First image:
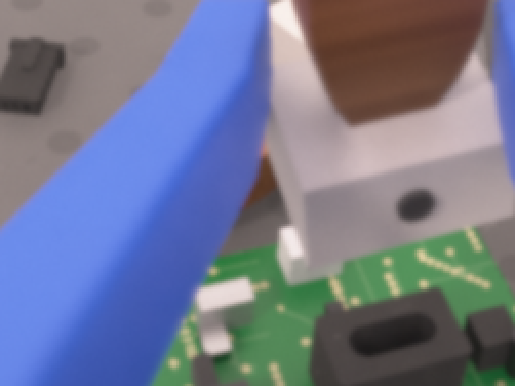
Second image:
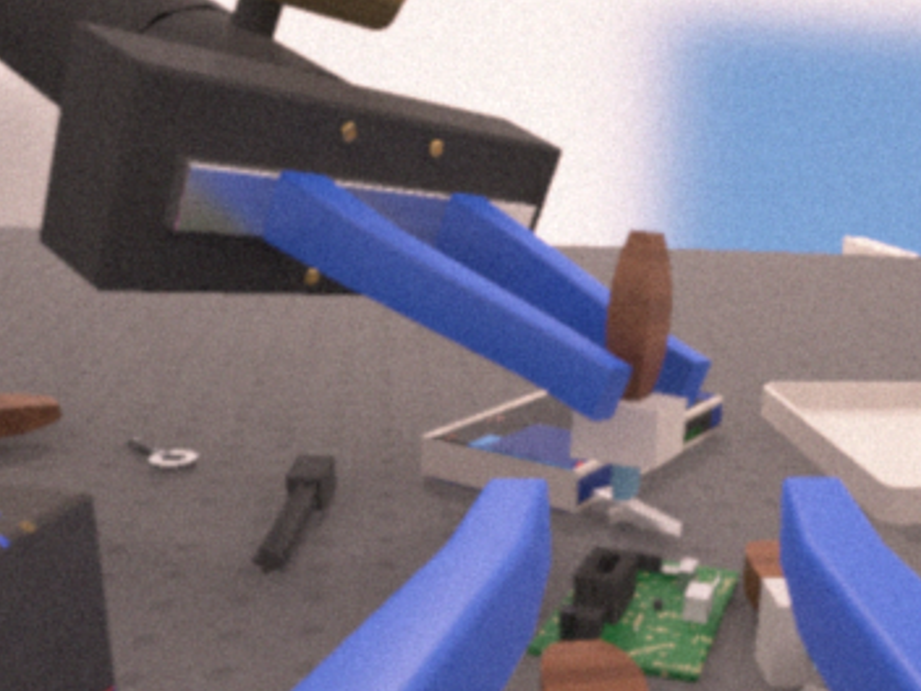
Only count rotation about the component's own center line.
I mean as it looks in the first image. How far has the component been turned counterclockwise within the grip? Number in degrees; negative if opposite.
18
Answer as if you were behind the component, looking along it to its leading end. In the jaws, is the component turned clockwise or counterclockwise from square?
Counterclockwise
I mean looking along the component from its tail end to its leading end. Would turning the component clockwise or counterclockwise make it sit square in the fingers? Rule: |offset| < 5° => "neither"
Clockwise
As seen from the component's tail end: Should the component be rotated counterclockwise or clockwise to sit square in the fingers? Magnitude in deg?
18° clockwise
